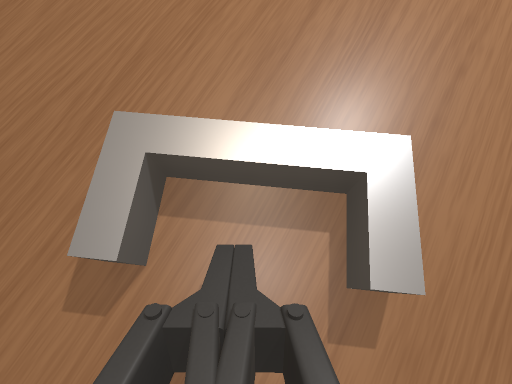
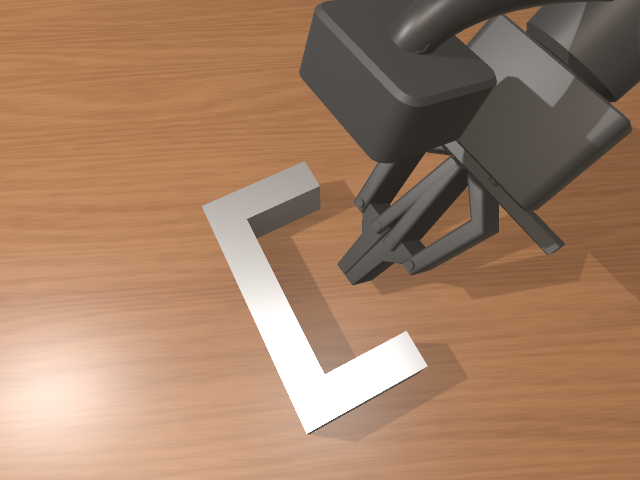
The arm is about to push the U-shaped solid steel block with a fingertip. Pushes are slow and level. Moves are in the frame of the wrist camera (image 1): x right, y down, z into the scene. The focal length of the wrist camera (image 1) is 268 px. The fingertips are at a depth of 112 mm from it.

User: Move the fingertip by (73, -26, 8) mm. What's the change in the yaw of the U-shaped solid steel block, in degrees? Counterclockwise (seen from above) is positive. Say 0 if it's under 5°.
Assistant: 24

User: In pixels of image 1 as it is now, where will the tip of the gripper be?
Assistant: (399, 202)

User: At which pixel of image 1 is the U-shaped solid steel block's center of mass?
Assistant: (253, 182)
